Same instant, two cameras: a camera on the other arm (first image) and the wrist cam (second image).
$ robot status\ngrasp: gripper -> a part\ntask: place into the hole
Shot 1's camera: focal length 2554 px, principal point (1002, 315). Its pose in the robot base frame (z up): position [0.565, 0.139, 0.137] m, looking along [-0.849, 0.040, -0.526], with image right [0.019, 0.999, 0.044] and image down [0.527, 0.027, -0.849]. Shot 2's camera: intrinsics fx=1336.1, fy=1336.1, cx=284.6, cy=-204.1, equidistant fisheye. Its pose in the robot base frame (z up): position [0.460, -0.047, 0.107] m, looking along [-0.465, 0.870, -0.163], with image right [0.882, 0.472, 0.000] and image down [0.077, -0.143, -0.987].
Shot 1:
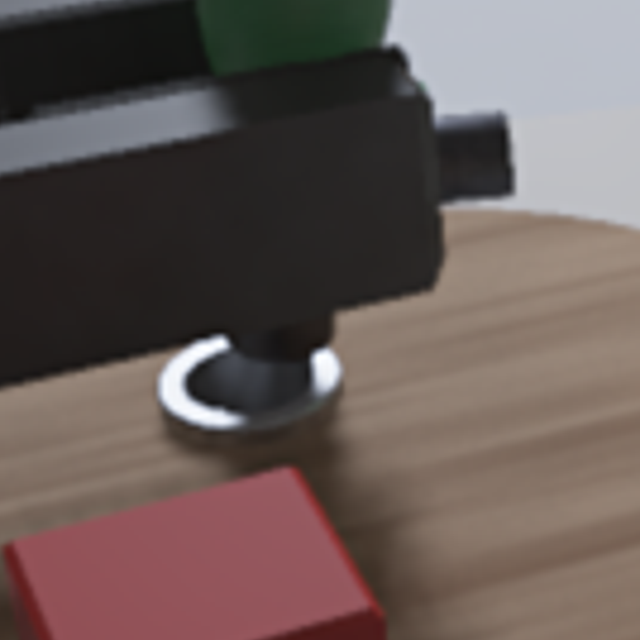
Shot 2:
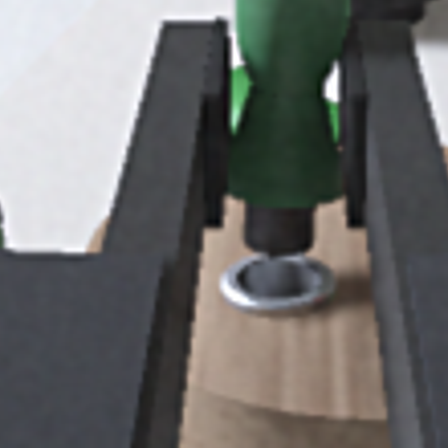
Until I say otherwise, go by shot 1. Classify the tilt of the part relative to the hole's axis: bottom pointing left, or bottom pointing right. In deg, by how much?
8° left
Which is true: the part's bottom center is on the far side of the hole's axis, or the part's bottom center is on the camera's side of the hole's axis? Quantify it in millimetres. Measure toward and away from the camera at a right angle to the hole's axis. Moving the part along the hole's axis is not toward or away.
0.6 mm to the far side
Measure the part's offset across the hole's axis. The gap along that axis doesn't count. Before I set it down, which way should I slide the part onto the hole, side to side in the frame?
Left
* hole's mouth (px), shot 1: (249, 377)
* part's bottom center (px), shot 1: (277, 334)
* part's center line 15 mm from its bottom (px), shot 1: (286, 173)
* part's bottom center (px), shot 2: (278, 244)
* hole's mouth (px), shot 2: (279, 277)
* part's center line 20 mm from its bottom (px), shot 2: (286, 96)
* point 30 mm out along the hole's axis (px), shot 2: (278, 61)
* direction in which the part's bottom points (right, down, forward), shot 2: [-0.05, 1.00, 0.03]
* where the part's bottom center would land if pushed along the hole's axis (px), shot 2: (278, 267)
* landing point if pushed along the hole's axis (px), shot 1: (281, 369)
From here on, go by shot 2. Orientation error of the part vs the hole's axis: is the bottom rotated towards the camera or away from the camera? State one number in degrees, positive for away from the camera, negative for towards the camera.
-8
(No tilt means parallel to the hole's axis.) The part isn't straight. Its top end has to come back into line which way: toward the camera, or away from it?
toward
